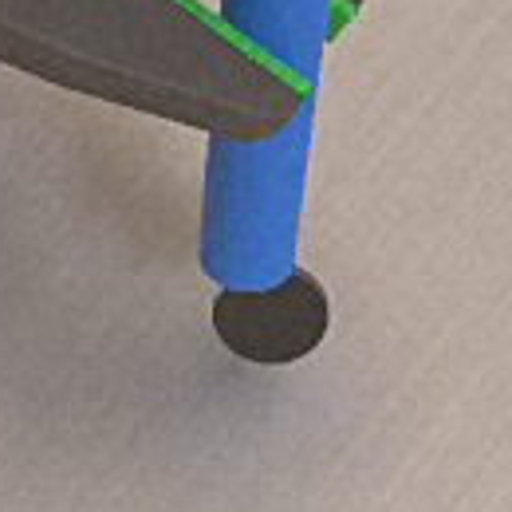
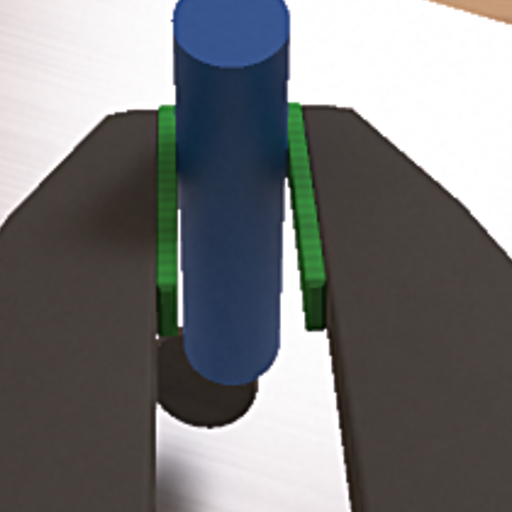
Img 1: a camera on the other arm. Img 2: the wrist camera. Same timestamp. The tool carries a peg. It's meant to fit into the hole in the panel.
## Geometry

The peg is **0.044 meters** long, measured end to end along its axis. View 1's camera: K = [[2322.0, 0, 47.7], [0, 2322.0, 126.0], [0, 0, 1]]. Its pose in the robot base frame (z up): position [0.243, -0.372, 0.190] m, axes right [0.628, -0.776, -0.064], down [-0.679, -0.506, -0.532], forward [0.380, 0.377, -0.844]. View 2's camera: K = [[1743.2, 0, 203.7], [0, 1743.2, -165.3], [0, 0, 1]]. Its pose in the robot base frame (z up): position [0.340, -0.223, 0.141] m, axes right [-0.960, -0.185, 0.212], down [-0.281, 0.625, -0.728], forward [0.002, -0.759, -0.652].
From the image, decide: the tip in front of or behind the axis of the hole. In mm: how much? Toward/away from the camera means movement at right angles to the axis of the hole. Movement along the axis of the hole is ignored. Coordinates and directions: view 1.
0 mm
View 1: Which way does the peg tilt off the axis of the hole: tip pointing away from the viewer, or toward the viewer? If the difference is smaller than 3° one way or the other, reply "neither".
Toward
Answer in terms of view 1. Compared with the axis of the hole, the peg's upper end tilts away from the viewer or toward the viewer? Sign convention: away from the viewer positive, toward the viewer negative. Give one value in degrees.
13
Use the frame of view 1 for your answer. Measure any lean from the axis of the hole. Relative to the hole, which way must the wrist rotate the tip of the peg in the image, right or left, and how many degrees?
Right, 3 degrees
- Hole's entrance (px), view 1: (270, 311)
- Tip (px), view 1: (246, 255)
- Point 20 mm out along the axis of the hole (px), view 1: (274, 202)
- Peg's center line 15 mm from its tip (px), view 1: (259, 138)
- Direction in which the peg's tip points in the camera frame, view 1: [-0.01, 0.70, 0.71]
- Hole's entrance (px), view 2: (202, 374)
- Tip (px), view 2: (232, 340)
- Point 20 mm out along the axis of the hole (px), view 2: (251, 253)
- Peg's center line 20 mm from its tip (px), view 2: (231, 212)
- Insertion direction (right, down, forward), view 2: [-0.21, 0.73, 0.65]
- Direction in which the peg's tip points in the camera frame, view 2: [0.01, 0.72, 0.69]
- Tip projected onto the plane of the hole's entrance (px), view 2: (208, 397)
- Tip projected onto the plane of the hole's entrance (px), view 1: (245, 306)
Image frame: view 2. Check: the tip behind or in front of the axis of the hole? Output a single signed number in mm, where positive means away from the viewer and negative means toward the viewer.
-2
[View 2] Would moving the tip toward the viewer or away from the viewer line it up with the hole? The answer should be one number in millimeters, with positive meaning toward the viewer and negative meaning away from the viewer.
-2
